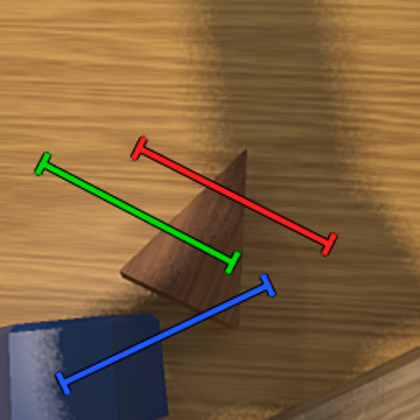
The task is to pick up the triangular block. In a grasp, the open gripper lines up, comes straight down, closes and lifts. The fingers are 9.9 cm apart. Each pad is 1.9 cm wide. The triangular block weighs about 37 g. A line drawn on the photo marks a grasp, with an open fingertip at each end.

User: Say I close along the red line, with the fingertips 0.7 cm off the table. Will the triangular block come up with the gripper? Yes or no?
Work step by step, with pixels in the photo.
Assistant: Open fingertips: (138, 148) and (329, 244)
Way in: clear.
The fingers overlap it by 2.4 cm from their tips.
Width at the pads: 1.7 cm
Once gripped, the pads press on it about 20° from head-on.
Weight: about 37 g
Center of mass: (198, 251), 3.2 cm horizontally from the middle of where it's gripped
The pads can hold that.
Answer: Yes
